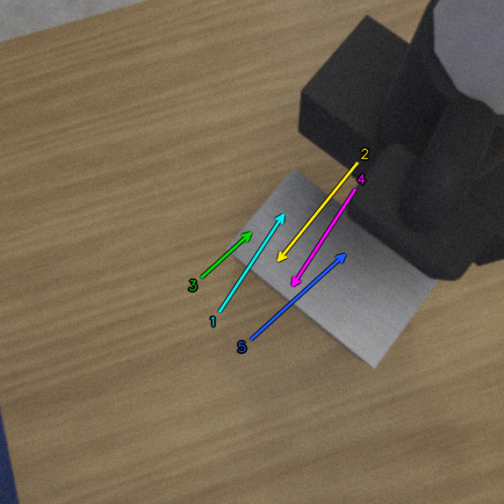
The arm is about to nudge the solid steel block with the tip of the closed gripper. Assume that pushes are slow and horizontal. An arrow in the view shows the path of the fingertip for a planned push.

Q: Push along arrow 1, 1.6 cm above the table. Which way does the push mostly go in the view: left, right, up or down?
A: up

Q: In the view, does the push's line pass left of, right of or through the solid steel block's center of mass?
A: Left of it

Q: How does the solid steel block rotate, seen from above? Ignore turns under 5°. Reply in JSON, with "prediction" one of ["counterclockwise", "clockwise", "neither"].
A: {"prediction": "clockwise"}
